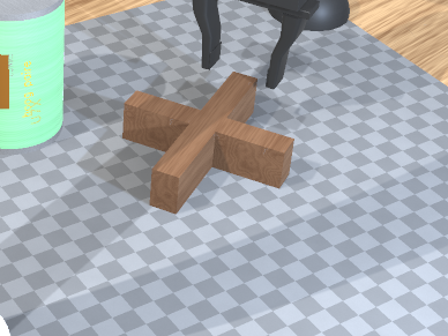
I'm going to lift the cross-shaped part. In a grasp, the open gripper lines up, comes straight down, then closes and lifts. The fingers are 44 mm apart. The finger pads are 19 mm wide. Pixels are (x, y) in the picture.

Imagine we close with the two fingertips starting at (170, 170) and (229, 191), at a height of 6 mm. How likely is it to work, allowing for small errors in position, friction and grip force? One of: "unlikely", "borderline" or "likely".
borderline
